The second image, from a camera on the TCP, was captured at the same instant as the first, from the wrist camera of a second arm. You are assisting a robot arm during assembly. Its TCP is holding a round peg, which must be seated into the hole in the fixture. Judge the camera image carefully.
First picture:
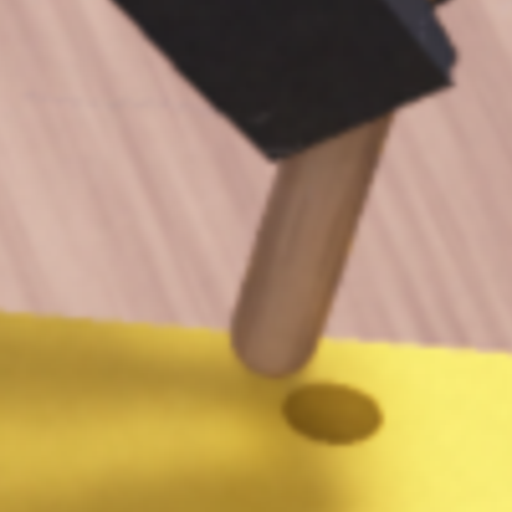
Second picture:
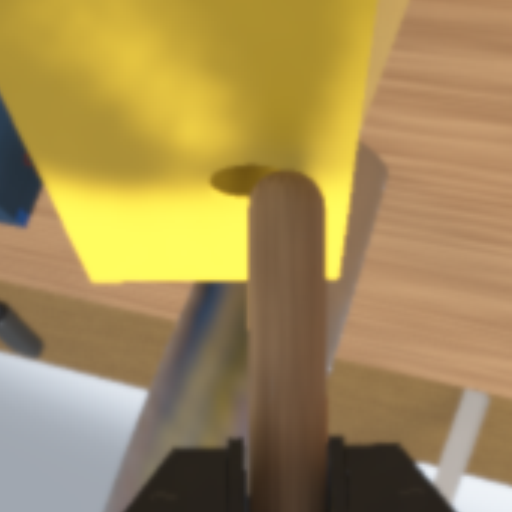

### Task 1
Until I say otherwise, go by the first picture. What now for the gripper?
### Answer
Swing the round peg's tail end 8° left, pivoting on its tip. Shift the round peg 5.3 mm right and 2.7 mm toward the camera. Then push it straight in.
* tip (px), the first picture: (264, 366)
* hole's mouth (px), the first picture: (332, 413)
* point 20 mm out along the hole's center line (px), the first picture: (369, 180)
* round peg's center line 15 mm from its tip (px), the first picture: (317, 199)
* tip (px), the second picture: (286, 171)
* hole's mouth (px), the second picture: (251, 181)
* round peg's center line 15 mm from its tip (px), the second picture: (287, 352)
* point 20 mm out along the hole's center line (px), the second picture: (253, 406)
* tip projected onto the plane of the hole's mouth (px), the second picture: (286, 157)
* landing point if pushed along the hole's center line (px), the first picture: (262, 380)
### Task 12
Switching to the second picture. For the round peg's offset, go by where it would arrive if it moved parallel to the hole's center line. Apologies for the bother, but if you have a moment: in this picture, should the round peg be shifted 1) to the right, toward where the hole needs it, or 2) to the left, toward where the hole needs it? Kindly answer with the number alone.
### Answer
2
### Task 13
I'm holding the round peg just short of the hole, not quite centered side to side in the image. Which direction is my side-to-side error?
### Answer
Rightward.
